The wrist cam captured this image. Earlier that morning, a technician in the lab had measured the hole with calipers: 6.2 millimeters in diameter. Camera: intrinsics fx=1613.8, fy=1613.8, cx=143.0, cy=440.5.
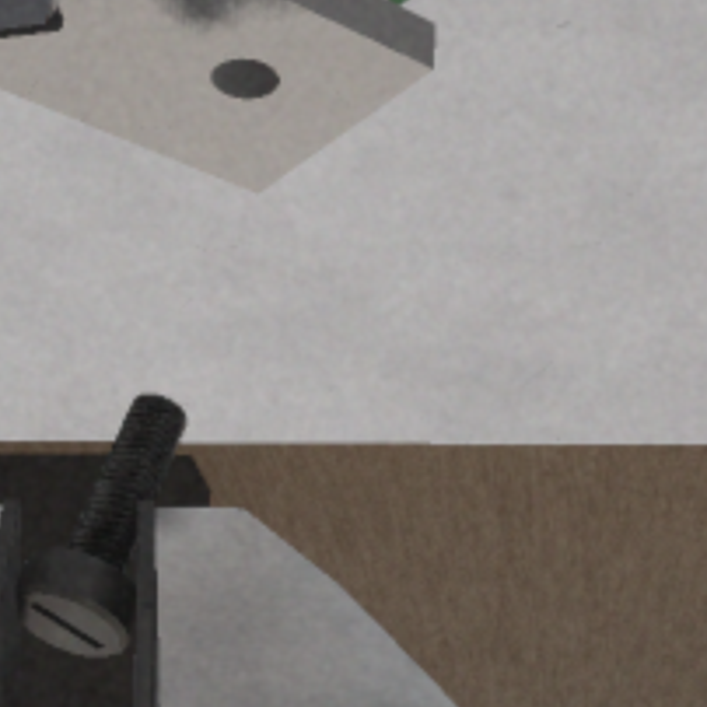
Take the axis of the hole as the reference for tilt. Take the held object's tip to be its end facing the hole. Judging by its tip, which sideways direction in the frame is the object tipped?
Right
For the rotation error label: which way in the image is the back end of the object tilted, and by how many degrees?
Left, 14°
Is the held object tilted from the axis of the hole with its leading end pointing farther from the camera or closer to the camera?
farther
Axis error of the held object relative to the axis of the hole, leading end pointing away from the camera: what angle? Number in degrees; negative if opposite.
12
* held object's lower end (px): [160, 410]
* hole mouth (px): [245, 79]
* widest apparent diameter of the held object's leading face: 59 px
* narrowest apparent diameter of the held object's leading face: 32 px
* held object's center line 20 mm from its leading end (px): [71, 615]
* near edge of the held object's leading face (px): [163, 394]
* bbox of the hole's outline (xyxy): [210, 58, 279, 99]
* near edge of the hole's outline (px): [247, 58]
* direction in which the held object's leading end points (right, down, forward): [0.34, -0.78, 0.53]
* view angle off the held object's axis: 57°
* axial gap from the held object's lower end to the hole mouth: 33 mm
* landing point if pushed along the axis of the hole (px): [196, 74]
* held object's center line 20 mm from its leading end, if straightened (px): [135, 648]
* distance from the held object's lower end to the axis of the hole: 4 mm
